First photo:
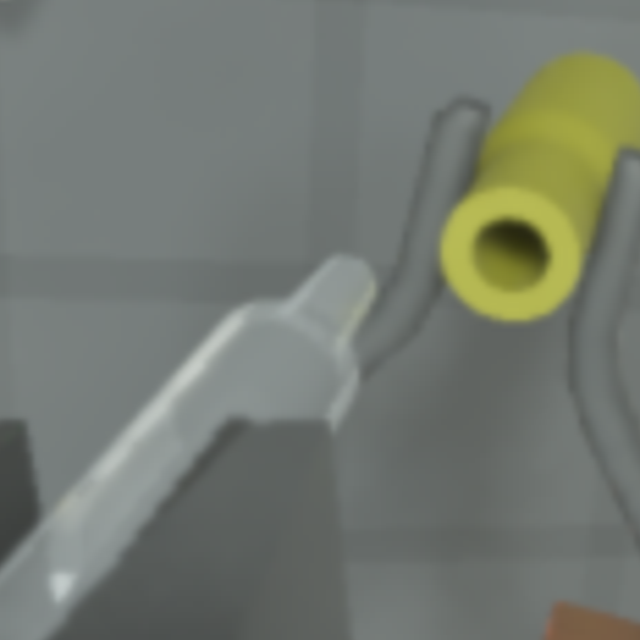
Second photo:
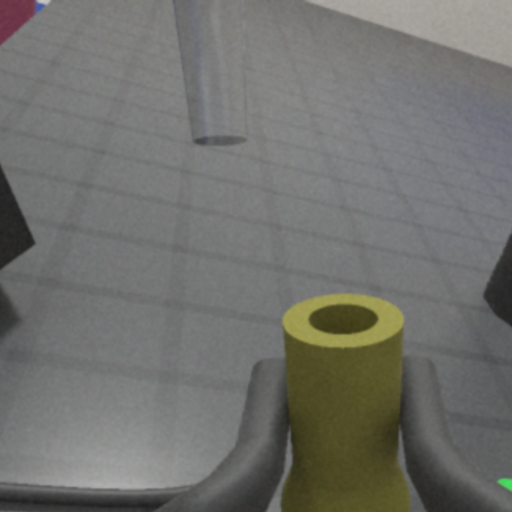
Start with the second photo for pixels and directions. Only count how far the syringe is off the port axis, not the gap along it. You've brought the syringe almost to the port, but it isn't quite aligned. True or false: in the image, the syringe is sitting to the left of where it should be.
True
